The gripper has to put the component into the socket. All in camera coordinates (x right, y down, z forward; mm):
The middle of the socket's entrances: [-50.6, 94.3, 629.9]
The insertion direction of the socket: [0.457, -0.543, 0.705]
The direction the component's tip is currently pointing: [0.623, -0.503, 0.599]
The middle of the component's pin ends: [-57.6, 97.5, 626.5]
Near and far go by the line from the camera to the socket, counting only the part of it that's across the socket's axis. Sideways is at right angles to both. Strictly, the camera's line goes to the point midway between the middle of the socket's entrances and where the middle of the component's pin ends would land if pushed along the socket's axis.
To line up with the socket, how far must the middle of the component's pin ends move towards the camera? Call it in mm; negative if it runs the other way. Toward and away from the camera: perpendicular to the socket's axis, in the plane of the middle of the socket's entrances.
2.3

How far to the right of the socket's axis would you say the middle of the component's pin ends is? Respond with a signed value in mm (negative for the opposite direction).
-3.4

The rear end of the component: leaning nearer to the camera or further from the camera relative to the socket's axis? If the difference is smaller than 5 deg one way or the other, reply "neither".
Further

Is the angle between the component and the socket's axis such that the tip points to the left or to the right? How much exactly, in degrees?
9 deg right
